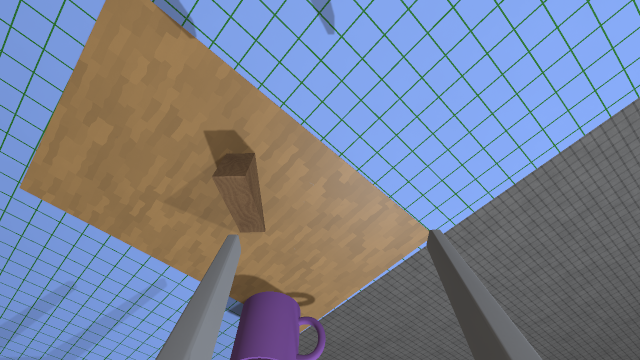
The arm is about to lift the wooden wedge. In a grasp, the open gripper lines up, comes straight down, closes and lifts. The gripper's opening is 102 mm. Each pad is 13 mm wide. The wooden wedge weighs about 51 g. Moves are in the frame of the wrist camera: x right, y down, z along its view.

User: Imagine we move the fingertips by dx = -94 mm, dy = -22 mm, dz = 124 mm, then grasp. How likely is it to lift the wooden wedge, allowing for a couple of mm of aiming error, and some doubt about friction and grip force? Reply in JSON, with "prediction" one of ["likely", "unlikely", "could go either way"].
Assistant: {"prediction": "could go either way"}

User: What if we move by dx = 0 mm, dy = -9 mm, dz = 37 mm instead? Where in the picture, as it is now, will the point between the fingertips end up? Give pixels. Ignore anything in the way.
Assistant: (331, 215)

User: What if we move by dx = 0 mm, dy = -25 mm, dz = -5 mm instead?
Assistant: (334, 193)
